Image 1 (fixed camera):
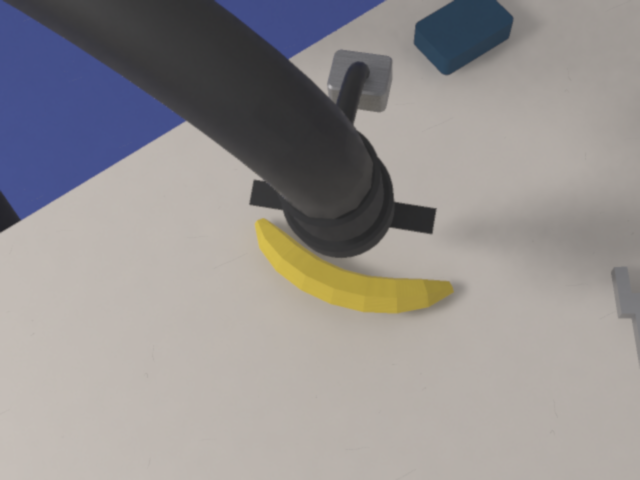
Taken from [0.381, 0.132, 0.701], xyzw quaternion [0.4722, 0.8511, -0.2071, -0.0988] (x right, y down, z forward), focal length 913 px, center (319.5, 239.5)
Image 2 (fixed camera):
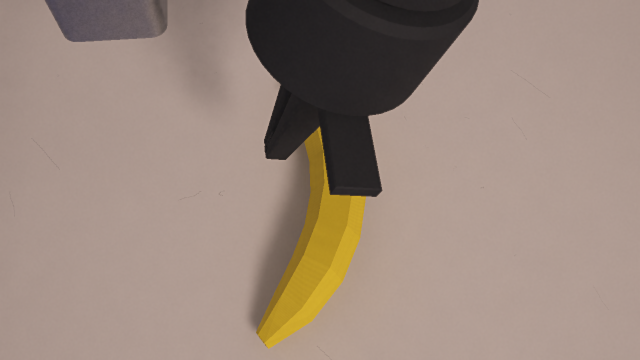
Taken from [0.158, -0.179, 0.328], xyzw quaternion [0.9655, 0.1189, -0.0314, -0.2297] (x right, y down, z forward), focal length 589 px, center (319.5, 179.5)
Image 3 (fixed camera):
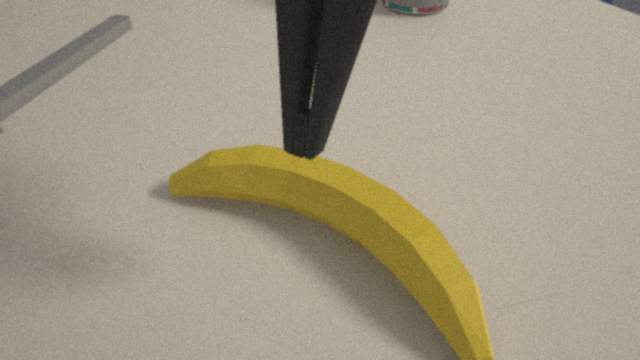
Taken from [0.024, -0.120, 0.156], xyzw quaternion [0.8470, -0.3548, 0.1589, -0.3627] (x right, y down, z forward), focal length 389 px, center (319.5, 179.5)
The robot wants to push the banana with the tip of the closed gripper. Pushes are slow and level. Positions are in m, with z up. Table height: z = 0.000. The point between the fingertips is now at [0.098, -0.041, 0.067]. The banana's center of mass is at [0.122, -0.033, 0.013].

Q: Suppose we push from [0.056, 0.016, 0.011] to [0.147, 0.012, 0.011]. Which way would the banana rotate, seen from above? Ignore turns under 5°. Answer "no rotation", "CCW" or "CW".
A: CW
